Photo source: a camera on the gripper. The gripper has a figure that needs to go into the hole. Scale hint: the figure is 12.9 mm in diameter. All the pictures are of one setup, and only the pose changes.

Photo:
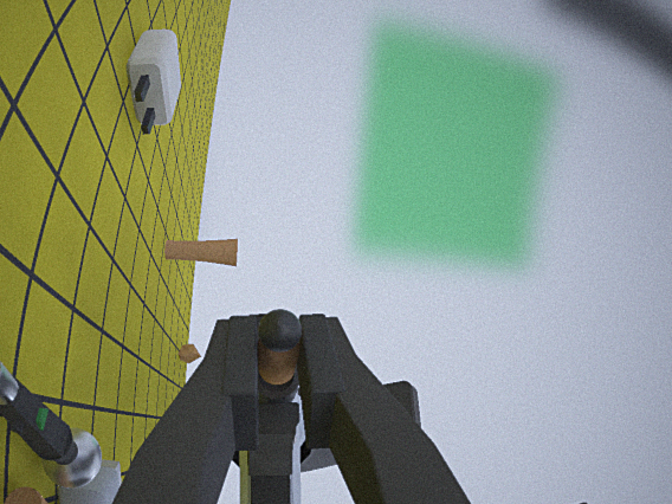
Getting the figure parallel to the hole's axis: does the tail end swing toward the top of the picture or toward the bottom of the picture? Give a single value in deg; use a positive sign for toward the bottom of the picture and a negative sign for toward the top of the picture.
0.0

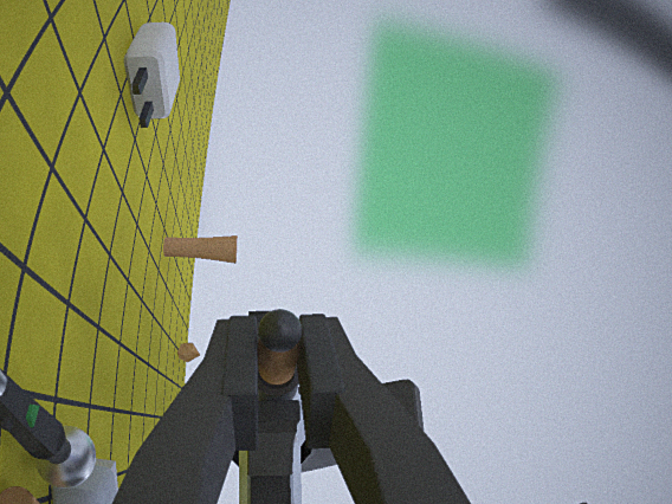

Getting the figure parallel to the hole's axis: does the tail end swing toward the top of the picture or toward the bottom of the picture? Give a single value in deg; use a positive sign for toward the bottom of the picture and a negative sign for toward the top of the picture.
0.0

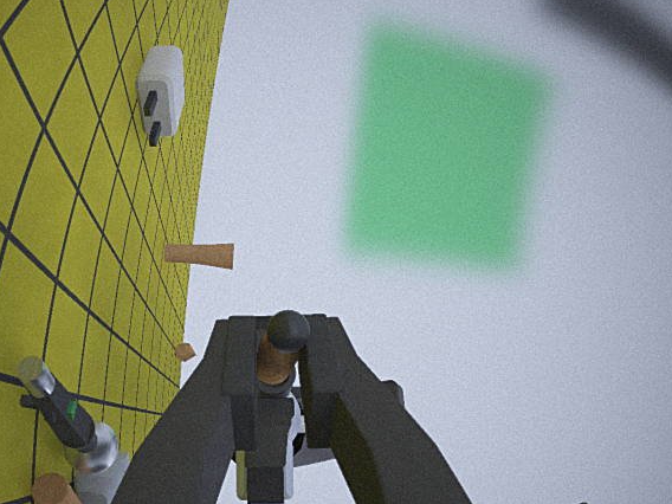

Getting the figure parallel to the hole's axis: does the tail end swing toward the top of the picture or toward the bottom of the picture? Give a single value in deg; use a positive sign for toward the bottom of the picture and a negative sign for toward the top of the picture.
-0.4

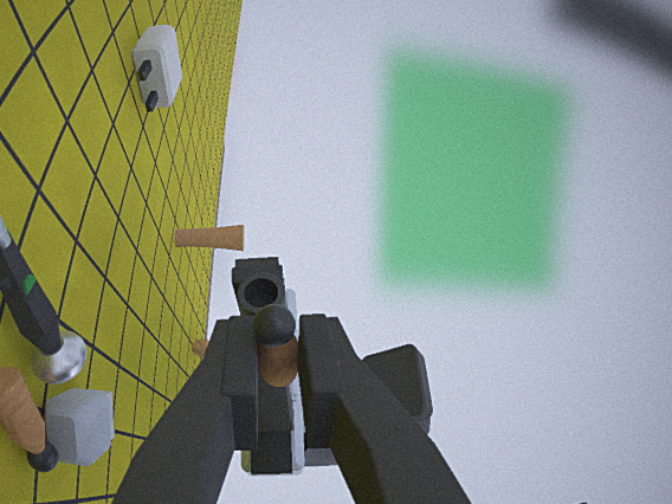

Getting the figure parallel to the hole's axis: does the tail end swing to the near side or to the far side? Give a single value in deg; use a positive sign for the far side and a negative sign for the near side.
1.3

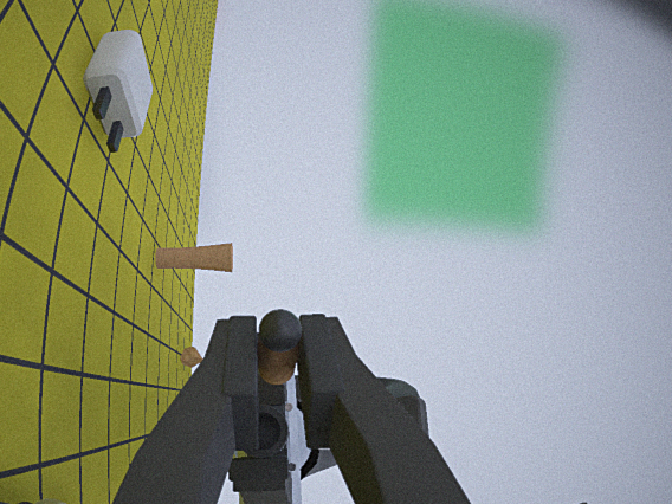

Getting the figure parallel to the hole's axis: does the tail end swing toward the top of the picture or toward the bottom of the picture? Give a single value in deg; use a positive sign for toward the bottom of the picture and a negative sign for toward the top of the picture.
4.0
